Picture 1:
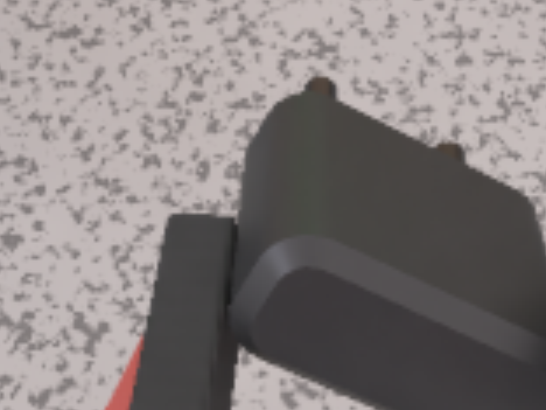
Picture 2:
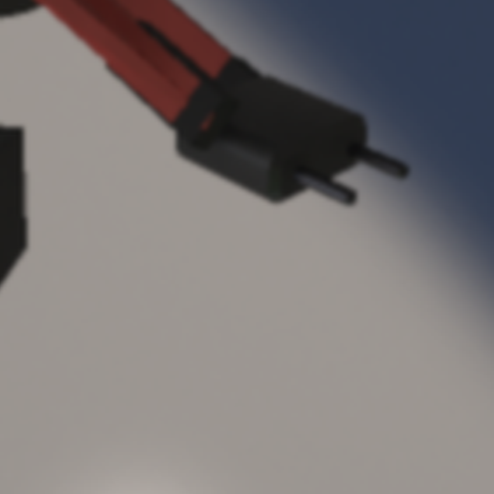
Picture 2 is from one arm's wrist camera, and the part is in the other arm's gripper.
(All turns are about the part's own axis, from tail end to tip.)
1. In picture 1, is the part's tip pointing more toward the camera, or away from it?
Away

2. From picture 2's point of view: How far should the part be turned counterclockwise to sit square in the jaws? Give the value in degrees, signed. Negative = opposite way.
-29

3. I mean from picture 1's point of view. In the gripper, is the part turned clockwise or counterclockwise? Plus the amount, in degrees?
Clockwise, 29°
